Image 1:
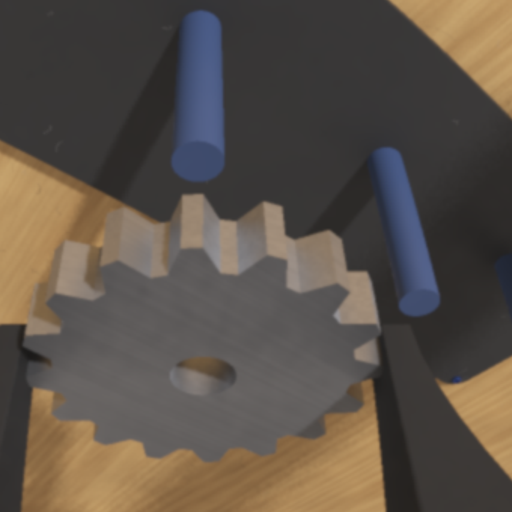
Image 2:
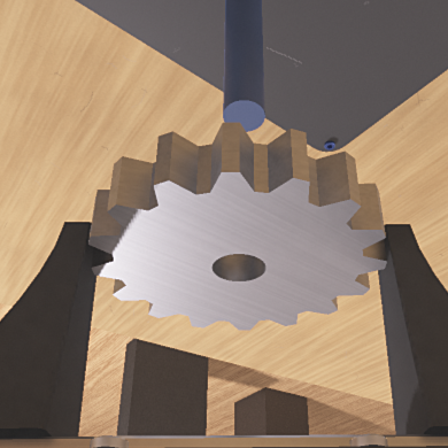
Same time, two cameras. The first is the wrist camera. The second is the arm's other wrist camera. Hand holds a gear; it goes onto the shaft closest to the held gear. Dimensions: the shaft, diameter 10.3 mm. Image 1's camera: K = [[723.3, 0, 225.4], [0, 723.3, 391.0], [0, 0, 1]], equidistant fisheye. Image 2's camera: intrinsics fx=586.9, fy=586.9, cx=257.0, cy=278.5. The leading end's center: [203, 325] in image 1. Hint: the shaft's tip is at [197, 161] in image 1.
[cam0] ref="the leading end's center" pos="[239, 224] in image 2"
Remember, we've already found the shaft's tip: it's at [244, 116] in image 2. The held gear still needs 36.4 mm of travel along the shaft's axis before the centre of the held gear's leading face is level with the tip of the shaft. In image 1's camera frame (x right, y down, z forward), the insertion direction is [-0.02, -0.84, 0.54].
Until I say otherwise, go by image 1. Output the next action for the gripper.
Move the gear 1.2 mm left and 5.3 mm to the near side. Then push it straight on.
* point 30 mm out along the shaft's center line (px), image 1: [196, 275]
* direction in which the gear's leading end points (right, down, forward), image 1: [-0.02, -0.83, 0.55]
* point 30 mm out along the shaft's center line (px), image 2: [244, 215]
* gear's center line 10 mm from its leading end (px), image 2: [239, 266]
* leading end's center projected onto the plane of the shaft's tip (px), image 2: [239, 99]
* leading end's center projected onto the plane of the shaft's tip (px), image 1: [203, 182]
